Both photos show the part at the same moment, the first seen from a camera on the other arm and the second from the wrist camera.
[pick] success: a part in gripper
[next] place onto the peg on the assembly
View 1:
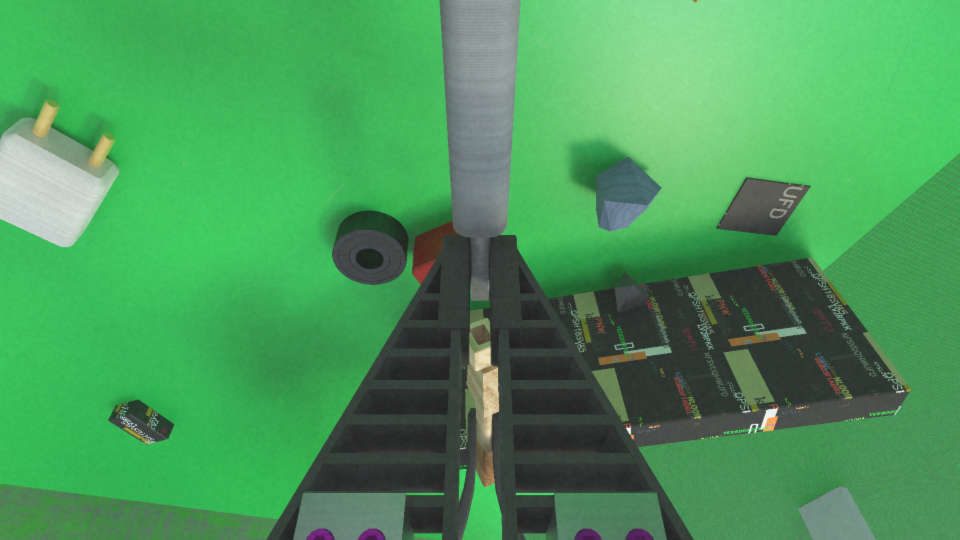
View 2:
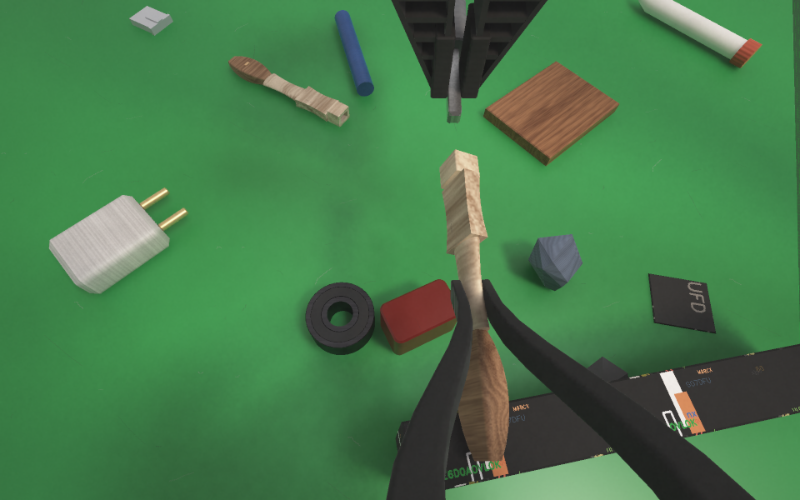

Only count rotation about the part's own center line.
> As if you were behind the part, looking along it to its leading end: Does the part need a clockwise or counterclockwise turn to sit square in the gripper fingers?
counterclockwise
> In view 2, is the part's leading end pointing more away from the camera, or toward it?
away
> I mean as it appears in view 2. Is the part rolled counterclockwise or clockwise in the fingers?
clockwise
